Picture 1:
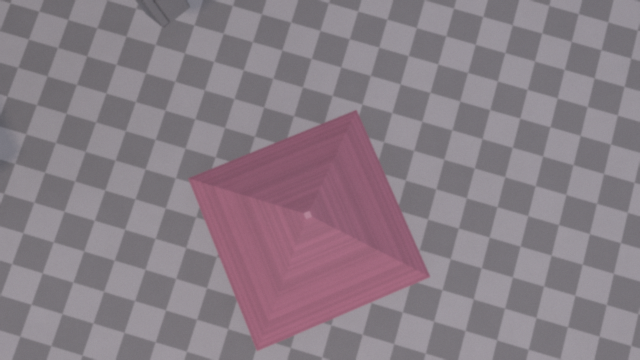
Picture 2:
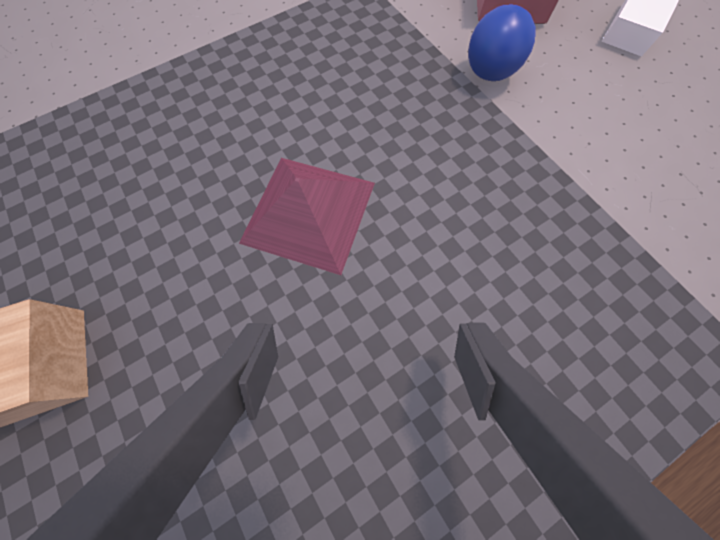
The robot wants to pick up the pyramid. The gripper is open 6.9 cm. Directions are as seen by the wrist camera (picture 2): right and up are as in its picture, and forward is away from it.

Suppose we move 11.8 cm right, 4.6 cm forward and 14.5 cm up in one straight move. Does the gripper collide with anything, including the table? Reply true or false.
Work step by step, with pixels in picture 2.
Path of the gripper's tip: [365, 340] to [583, 51]
Height above the table: 2.9 cm to 2.9 cm
Nothing is in the way.
Answer: false

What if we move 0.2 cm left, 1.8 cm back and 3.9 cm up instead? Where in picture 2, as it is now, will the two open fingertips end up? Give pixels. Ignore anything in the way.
[253, 234] and [466, 233]

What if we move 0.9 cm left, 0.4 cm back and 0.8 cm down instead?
[249, 364] and [435, 364]
